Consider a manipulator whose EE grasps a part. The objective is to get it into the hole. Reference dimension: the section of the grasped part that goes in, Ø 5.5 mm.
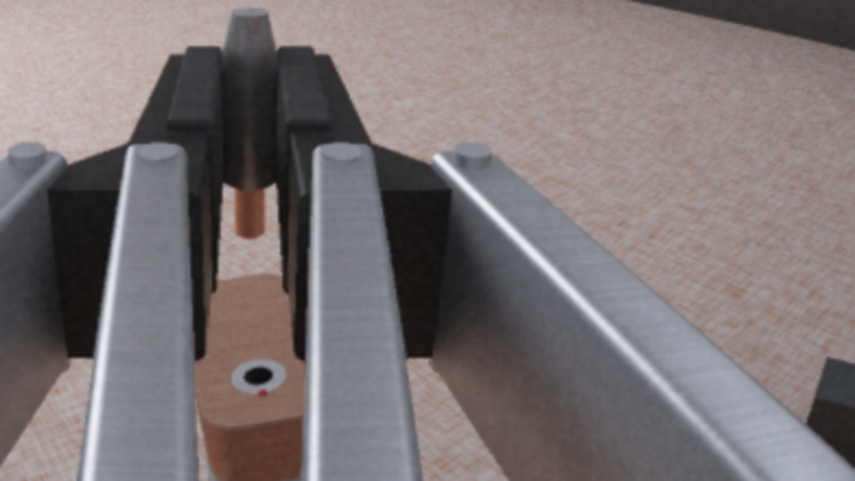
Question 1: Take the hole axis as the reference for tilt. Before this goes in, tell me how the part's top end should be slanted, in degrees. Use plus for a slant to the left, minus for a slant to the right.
+6.4°

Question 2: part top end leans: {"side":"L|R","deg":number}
{"side":"R","deg":6.4}

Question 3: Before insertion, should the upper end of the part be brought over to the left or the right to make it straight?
left

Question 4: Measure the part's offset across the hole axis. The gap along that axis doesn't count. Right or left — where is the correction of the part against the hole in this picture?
Left

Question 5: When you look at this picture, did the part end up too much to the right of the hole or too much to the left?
right

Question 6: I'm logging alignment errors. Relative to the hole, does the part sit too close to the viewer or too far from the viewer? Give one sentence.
It sits too close to the viewer.
